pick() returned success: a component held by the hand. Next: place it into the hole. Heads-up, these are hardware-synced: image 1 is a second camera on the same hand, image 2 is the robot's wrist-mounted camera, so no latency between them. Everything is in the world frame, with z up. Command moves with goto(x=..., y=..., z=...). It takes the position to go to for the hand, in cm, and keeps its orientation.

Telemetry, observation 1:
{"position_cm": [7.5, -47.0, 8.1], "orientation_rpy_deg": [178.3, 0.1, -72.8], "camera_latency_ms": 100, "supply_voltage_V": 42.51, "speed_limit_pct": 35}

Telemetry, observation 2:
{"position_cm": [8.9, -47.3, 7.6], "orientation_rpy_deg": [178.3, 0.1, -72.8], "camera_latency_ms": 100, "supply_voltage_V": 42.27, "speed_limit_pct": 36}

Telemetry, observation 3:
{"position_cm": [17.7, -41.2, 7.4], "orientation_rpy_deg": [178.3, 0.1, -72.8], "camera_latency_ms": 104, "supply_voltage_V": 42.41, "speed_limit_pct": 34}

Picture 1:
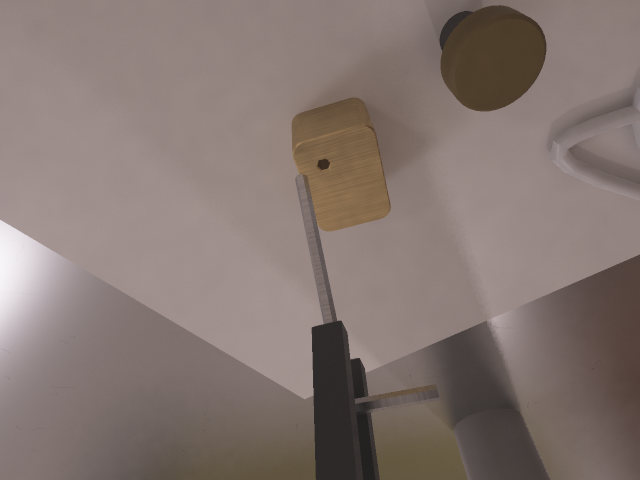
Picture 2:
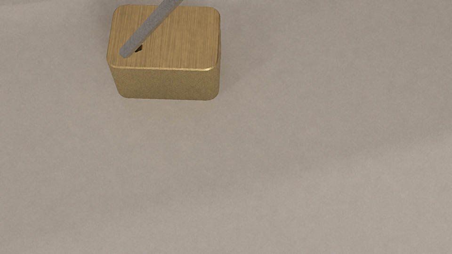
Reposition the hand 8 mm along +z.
goto(x=17.7, y=-41.2, z=8.2)
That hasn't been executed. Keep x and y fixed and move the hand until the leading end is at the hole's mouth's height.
goto(x=17.7, y=-41.2, z=6.7)
